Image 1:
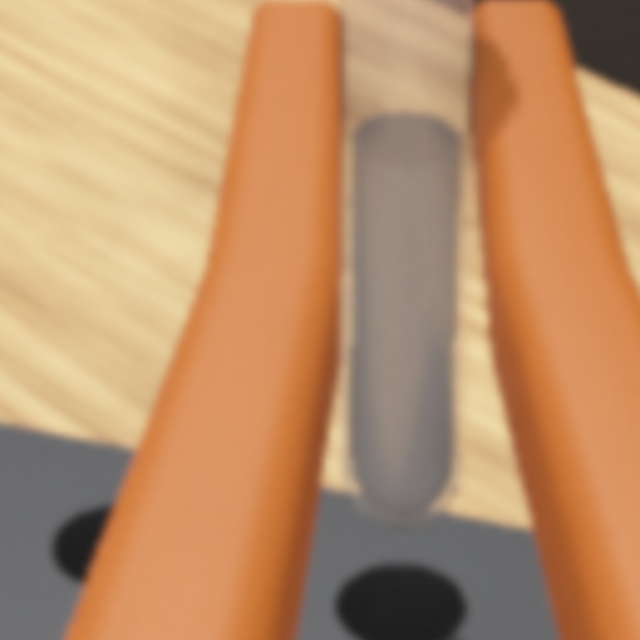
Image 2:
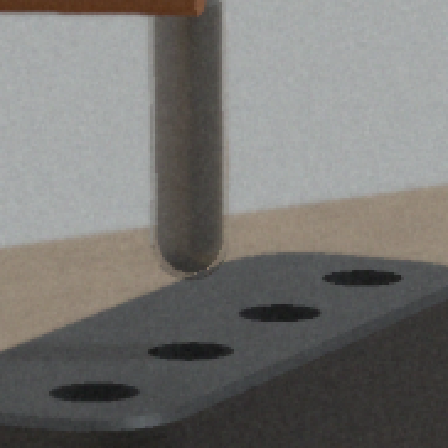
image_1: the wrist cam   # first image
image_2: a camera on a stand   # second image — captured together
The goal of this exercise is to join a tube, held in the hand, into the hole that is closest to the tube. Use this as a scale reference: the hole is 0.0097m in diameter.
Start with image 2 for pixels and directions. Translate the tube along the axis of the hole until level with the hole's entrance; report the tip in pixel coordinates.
(191,351)
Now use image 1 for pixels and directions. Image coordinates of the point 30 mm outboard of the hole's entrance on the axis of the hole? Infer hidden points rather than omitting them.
(404,257)
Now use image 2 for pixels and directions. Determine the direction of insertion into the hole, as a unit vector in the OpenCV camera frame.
[-0.02, 0.98, 0.19]
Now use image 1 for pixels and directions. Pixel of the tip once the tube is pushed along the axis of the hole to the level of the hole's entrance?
(400,606)
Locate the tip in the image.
(401,514)
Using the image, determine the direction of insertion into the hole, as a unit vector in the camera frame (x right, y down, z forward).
[0.00, 0.92, 0.39]
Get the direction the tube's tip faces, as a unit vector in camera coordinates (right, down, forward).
[0.00, 0.92, 0.39]
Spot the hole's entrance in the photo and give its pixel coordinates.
(400,606)
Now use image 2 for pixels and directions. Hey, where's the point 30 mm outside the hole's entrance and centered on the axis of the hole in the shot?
(187,85)
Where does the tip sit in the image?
(190,279)
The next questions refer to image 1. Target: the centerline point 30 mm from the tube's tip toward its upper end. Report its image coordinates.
(405,153)
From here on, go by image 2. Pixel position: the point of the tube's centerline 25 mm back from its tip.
(187,56)
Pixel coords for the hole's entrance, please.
(190,351)
